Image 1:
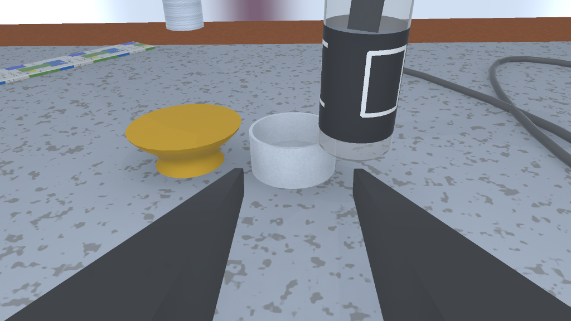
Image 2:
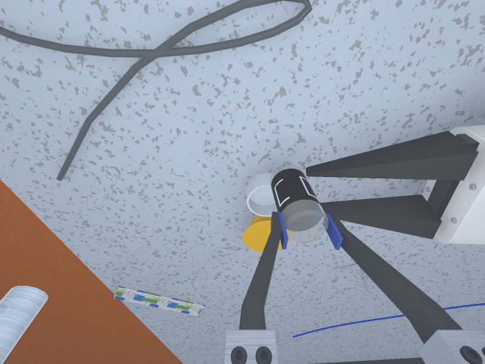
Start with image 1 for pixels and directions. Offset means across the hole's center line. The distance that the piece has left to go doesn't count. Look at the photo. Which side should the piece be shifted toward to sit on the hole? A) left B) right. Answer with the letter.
A
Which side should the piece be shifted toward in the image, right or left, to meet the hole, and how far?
Left, 26.7 mm
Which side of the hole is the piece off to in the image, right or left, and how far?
Right, 26.7 mm
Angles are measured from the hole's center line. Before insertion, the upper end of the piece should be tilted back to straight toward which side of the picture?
Left
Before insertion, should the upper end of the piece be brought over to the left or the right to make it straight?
left
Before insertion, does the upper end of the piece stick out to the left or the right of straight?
right
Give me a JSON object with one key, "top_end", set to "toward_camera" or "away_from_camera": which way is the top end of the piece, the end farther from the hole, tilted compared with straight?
{"top_end": "toward_camera"}
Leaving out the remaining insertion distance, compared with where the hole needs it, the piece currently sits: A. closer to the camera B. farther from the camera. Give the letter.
A
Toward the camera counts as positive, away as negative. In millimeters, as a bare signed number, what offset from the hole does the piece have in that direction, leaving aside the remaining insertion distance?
17.3
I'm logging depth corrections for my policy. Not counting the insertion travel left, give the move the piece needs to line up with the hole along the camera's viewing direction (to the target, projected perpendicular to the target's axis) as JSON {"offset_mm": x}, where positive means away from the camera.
{"offset_mm": 17.3}
